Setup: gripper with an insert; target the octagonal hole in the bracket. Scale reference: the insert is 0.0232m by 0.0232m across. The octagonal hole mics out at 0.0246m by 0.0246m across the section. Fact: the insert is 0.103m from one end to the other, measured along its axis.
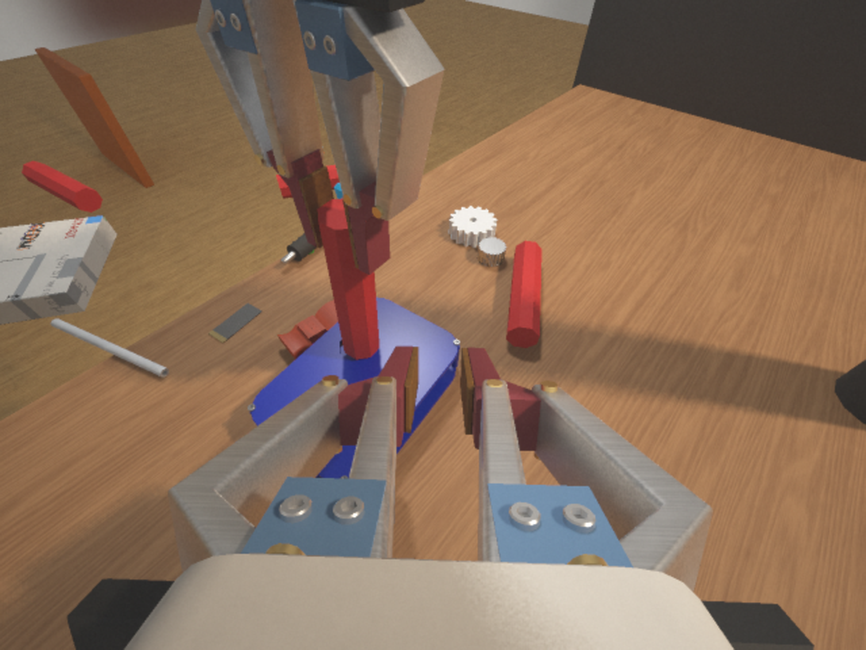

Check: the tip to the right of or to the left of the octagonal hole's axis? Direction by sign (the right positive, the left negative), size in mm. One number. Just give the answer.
2.2

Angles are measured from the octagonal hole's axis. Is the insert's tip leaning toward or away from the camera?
It's leaning away from the camera.

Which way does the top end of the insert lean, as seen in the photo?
Right

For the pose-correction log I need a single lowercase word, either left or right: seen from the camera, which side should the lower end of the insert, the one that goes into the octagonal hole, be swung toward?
right
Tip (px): (361, 344)
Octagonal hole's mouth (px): (358, 345)
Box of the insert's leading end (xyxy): [343, 329, 379, 359]
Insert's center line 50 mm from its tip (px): (354, 292)
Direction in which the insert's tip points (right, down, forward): [-0.07, 0.62, 0.78]
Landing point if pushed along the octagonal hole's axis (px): (361, 346)
